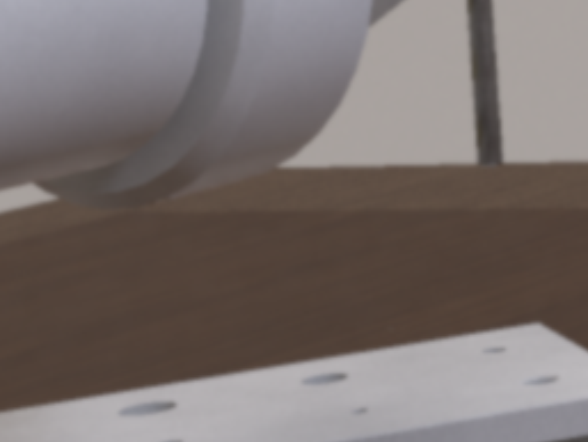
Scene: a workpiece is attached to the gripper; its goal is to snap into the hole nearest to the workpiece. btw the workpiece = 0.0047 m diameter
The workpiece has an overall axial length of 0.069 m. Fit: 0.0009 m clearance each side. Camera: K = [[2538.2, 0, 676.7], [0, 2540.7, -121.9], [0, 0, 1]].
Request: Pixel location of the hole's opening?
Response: (539, 380)
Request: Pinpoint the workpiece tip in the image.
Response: (490, 164)
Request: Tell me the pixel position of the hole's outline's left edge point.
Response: (521, 382)
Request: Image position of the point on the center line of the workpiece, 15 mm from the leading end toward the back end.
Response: (484, 81)
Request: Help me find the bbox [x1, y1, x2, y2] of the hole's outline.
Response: [521, 375, 556, 384]
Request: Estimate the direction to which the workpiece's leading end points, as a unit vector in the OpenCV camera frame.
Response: [0.06, 1.00, 0.05]
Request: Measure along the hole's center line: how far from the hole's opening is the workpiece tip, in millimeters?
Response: 40.9 mm
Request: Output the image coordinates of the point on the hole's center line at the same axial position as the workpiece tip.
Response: (515, 157)
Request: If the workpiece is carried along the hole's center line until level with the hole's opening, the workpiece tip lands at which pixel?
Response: (514, 389)
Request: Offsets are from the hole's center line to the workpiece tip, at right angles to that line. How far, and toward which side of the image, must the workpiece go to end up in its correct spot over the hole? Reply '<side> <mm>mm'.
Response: right 4.6mm
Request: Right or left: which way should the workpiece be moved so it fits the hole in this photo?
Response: right
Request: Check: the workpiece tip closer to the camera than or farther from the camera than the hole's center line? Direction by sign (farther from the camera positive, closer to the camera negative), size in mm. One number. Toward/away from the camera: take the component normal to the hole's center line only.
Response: -5.8
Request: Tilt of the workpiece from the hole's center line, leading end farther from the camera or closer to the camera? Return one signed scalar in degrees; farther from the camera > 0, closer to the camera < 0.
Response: 1.8
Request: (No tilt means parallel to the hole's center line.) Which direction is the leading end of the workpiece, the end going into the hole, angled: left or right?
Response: left
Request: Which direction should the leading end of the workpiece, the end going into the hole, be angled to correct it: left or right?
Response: right
